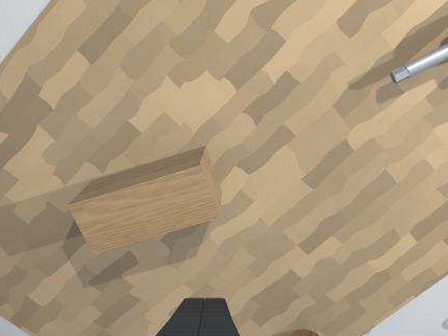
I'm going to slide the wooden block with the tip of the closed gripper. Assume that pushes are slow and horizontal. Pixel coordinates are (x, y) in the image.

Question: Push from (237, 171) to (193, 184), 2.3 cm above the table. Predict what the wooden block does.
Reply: It slides along with almost no turn.
